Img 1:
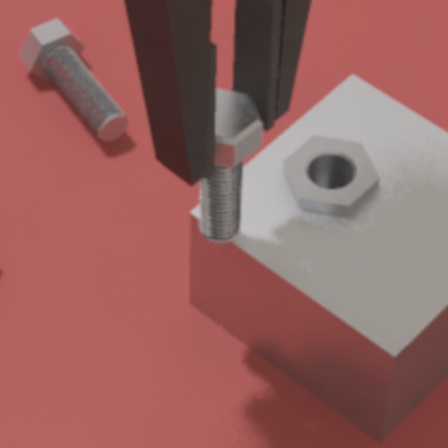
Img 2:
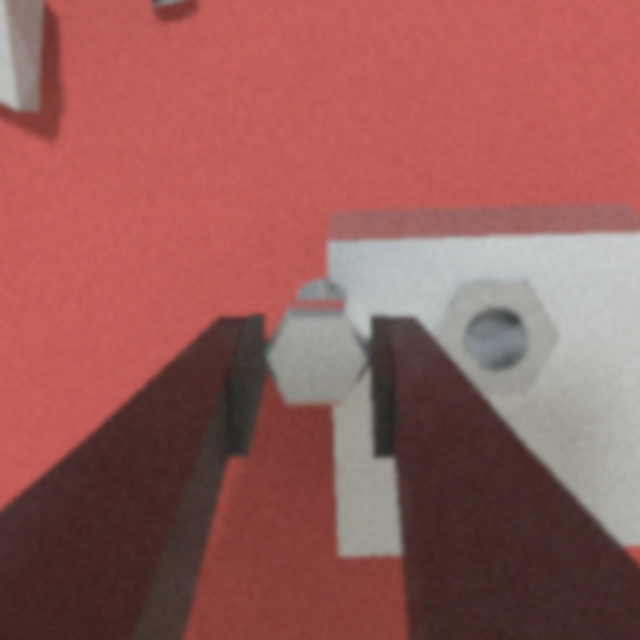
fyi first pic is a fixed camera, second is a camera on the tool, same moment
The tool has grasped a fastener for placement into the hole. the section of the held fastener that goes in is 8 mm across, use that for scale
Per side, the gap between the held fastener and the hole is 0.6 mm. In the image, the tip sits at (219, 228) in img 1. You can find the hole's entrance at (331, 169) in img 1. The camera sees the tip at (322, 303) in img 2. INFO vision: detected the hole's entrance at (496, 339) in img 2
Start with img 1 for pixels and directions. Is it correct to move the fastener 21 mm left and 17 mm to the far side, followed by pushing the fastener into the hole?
Not yet. That move goes the wrong way. Move the fastener 21 mm right and 17 mm to the far side. Then push it straight in.
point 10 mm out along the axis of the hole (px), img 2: (503, 356)
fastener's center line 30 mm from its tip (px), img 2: (317, 354)
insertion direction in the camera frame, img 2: [0.05, -0.24, 0.97]
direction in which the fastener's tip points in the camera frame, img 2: [0.05, -0.24, 0.97]
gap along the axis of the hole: 0 mm
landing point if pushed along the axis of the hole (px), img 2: (322, 303)
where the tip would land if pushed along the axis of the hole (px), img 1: (219, 228)
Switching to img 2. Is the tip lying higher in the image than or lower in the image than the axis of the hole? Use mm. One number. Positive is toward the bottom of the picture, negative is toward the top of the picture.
-5
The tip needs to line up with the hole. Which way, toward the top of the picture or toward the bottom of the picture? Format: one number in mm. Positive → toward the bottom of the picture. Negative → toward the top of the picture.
5
